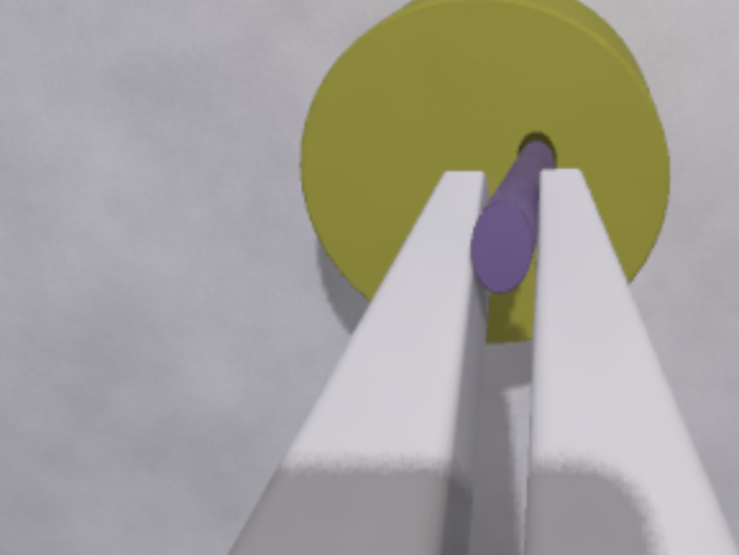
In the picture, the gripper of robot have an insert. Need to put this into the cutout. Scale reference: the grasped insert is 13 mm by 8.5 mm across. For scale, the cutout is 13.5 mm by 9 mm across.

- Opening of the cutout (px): [537, 160]
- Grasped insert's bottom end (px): [535, 171]
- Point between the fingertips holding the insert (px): [516, 200]
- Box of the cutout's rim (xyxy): [517, 132, 556, 187]
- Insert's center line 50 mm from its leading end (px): [511, 224]
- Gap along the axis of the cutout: 12.1 mm
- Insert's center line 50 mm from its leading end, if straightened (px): [521, 276]
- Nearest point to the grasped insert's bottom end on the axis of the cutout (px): [534, 178]
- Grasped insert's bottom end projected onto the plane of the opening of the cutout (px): [537, 153]

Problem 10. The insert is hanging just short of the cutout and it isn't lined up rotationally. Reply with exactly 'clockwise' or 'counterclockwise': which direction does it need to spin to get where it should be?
counterclockwise

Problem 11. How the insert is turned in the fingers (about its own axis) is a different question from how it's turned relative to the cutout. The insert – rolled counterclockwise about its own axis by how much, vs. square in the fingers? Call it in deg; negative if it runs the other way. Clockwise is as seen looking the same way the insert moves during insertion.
-5.8

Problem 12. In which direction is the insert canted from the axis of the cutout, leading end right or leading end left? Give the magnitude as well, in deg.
Right, 2.8 degrees

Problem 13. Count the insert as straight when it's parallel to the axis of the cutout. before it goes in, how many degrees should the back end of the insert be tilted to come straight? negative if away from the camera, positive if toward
-9.3°

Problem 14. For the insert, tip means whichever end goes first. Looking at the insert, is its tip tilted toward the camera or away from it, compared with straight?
away

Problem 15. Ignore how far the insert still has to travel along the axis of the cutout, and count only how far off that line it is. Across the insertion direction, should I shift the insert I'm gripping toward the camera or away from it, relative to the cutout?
I should shift it away from the camera.
